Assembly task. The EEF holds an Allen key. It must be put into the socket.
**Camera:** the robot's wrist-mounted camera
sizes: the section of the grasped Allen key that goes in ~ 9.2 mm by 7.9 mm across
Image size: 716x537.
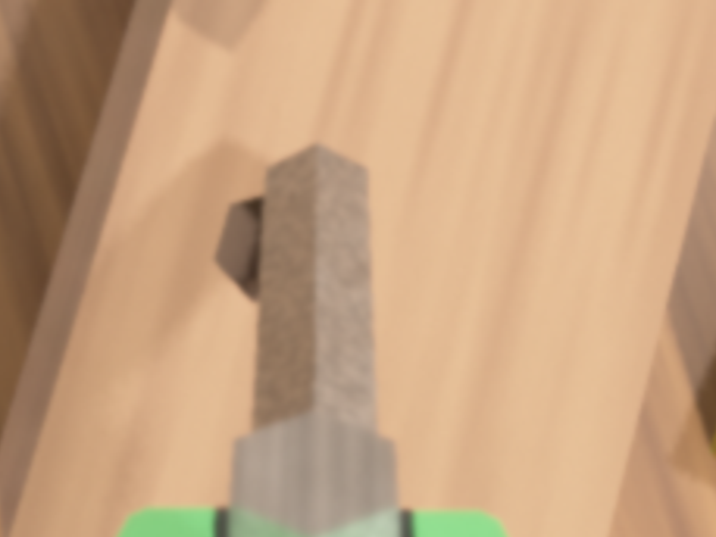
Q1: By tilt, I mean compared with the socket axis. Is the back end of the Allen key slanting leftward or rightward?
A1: It slants leftward.
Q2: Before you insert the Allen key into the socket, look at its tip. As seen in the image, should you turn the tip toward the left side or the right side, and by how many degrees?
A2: The left side, 10 degrees
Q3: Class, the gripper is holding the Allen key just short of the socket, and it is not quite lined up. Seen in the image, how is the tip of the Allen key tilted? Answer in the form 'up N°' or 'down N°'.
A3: up 26°
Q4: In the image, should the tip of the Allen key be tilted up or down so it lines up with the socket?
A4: down
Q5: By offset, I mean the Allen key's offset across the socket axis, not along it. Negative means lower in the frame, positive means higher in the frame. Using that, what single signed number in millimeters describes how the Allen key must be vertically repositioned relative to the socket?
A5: -5.6 mm
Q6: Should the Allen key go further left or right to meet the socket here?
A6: left
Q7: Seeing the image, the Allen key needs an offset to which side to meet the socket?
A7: The left
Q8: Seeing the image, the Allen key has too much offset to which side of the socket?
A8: The right
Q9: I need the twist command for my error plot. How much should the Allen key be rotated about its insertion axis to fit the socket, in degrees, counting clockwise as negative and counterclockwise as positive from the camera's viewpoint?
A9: -19°
